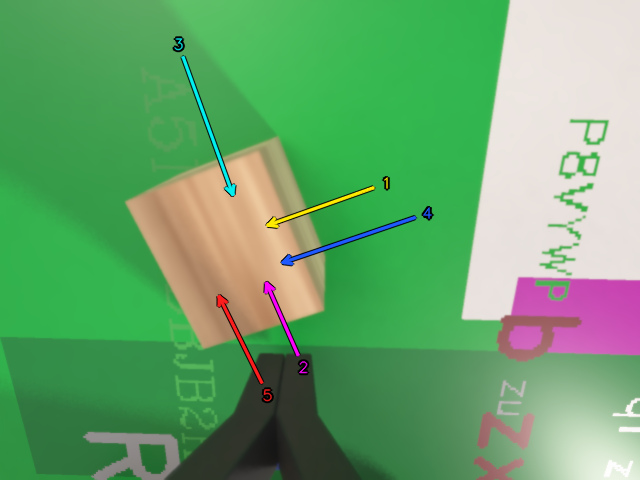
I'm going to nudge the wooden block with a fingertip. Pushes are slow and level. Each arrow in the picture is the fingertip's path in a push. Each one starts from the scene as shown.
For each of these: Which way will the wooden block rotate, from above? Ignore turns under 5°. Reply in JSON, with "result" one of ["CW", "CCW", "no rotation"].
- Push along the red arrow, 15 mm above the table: {"result": "CW"}
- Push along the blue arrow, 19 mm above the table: {"result": "CW"}
